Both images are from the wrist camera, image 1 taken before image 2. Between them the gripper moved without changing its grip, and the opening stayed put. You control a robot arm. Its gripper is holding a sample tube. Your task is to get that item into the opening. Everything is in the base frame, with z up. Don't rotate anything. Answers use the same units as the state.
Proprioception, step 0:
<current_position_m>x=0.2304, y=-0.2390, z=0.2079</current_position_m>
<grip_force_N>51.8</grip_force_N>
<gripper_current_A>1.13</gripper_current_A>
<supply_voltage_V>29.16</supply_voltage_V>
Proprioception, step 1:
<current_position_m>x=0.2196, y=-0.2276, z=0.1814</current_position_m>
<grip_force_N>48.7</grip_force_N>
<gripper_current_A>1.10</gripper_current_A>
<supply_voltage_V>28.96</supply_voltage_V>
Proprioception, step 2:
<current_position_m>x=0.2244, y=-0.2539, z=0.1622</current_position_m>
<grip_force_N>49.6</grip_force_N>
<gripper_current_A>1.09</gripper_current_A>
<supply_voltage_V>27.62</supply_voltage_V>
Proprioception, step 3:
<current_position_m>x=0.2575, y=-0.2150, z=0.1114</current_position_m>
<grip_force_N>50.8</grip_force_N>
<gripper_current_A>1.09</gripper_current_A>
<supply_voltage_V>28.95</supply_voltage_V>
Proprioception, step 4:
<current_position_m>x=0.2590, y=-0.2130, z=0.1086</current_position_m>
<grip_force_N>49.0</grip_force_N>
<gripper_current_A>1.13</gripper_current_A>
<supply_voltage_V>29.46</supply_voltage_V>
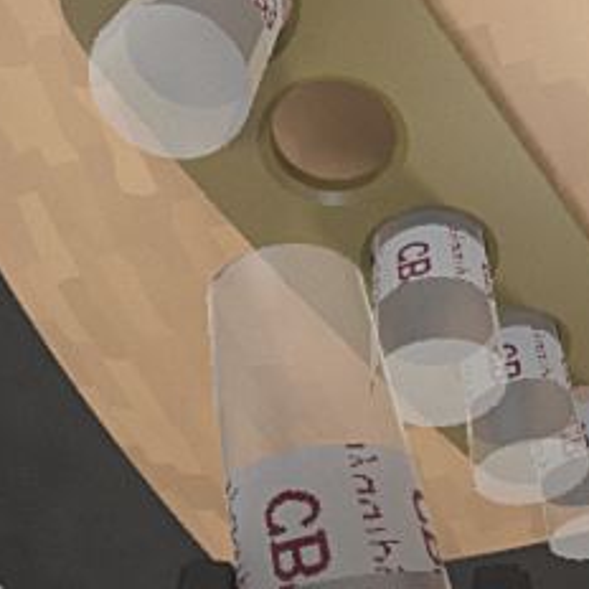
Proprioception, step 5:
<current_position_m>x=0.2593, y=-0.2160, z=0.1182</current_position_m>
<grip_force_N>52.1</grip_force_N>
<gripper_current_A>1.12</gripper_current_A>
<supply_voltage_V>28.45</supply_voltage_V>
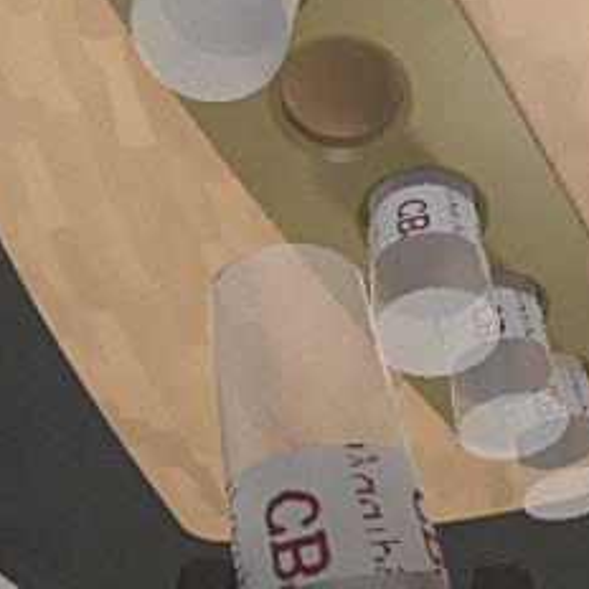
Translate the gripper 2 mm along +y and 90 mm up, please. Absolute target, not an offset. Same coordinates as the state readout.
x=0.2593, y=-0.2140, z=0.2082
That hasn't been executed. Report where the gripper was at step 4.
x=0.2590, y=-0.2130, z=0.1086
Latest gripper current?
1.12 A
